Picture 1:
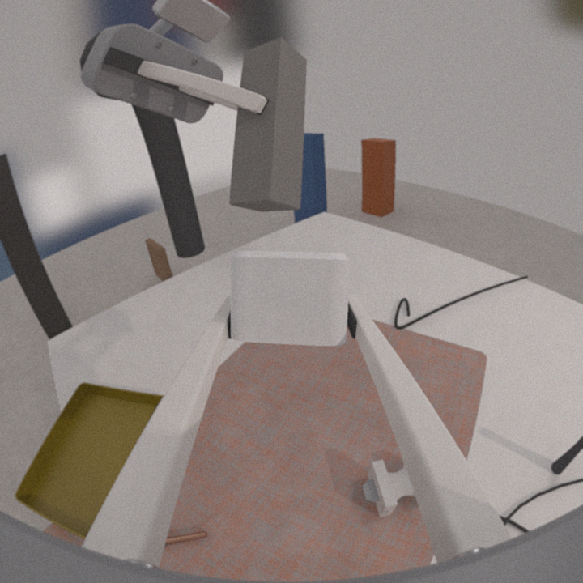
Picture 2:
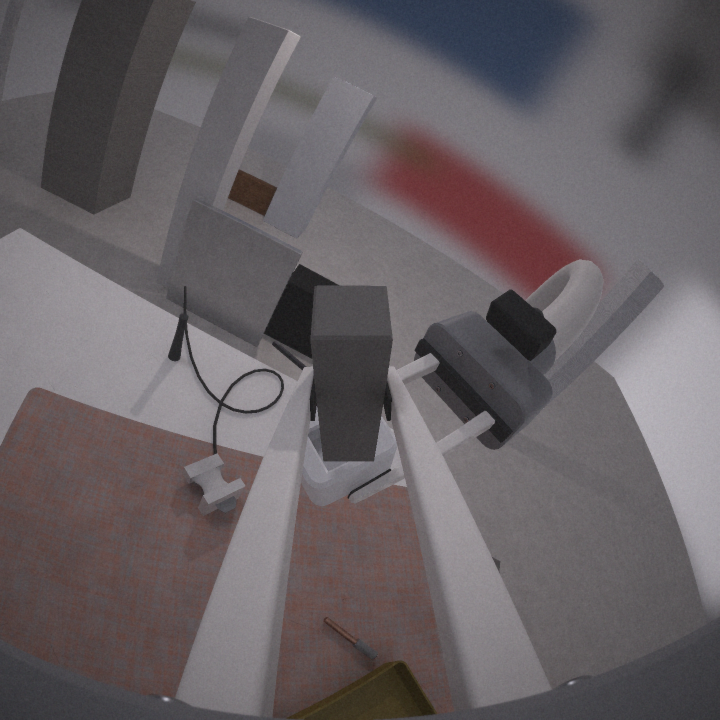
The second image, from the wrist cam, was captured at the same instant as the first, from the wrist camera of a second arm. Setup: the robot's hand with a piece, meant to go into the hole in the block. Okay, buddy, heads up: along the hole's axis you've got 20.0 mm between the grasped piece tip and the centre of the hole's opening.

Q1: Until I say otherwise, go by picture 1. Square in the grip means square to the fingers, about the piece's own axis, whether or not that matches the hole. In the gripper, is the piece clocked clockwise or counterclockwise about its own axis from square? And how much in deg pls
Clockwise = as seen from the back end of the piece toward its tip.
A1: 0 degrees
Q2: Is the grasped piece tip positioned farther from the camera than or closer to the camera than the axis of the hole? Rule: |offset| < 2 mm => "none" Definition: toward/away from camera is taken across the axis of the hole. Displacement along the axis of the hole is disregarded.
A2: none
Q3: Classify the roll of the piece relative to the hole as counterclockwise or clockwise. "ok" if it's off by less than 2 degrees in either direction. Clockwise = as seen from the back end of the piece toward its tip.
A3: Clockwise
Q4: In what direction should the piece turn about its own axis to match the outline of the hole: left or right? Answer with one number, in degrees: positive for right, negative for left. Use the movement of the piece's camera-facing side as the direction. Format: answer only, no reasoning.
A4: +29
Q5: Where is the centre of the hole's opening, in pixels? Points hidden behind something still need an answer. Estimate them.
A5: [286, 252]
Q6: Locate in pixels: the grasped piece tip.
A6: [265, 207]
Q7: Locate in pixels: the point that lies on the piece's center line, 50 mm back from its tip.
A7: [271, 106]
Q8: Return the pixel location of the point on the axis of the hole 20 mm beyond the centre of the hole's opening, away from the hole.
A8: [288, 207]
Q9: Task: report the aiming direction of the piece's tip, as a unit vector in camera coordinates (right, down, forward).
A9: [-0.05, 0.99, 0.11]
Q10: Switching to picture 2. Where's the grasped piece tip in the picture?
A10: [348, 440]
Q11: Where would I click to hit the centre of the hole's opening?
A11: [337, 441]
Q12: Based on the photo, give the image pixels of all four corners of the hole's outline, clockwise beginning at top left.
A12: [306, 432], [346, 413], [369, 449], [328, 470]
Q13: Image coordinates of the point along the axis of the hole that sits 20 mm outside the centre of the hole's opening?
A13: [338, 422]
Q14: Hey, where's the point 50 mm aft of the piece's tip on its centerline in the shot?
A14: [349, 375]
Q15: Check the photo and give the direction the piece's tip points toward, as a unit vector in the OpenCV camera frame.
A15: [-0.02, 0.62, 0.79]
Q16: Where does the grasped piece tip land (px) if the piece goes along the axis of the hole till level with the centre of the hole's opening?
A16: [347, 457]
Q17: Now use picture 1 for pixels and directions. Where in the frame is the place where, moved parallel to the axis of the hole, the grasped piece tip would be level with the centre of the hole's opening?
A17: [263, 252]
